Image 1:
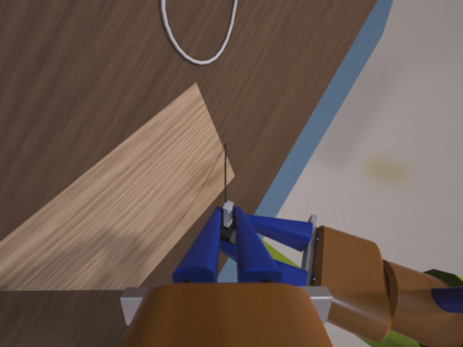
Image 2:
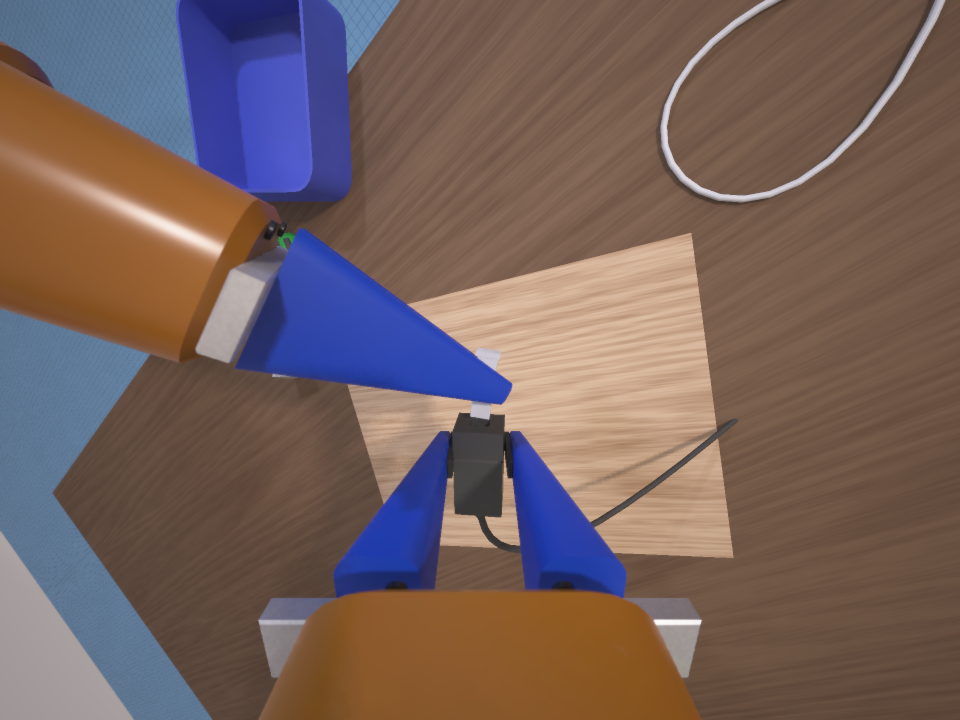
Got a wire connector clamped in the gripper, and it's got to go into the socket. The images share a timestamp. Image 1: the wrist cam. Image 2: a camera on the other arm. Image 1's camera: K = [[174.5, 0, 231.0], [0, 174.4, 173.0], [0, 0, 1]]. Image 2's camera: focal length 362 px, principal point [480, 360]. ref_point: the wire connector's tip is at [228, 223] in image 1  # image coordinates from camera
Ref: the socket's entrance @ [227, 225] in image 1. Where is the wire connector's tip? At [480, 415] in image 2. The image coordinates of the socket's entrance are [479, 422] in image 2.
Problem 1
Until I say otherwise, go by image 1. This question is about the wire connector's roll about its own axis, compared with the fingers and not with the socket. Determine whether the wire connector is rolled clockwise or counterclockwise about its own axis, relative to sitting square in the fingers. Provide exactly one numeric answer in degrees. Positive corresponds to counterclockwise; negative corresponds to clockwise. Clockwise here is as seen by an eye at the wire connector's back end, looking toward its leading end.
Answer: -30
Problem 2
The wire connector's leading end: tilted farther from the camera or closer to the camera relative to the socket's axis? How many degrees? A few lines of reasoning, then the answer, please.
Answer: If it were straight, the wire connector would be seen about 27° from end-on
It's seen about 33° from end-on
Its back end leans 33 - 27 = 6° farther from the camera, so its leading end points closer to the camera
Final answer: closer, 6 degrees
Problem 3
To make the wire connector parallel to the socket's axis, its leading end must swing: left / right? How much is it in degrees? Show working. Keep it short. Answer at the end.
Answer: Leading end at [228, 223]
20 mm back along its center line: [228, 210]
If it were straight, that would be at [227, 213]
The difference has a component of 1.1 px right
At about 1.12 px/mm, that's 1.1 / 1.12 = 1.0 mm
Its back end leans asin(1.0 / 20) = 3° that way, so its leading end points left
Final answer: right, 3 degrees
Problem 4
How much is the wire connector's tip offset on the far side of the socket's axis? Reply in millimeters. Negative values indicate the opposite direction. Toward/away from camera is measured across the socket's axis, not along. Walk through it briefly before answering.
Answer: Image 1: leading end at [228, 223], socket at [227, 225]
Image 2: leading end at [480, 415], socket at [479, 422]
Let g be the gap along the axis, d the offset away from image 1's camera, and s the offset to the right in image 1
s ≈ 0.8 mm
In image 1 it looks 1.4 mm out along the axis: 0.44 g + 0.9 d = 1.4
In image 2 it looks 2.9 mm out along the axis: 0.89 g + 0.22 d - 0.41 s = 2.9
Solving: g = 3.7 mm, d = -0.2 mm
Final answer: -0.2
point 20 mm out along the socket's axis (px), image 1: [226, 215]
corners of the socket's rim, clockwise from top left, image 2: [470, 419], [490, 420], [489, 426], [469, 425]
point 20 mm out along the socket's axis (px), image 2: [479, 378]
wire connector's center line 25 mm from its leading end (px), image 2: [487, 358]
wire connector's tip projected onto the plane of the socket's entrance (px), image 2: [480, 423]
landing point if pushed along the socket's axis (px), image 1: [228, 225]
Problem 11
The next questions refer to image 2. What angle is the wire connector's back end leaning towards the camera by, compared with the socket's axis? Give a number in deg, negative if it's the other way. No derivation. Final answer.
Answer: -1
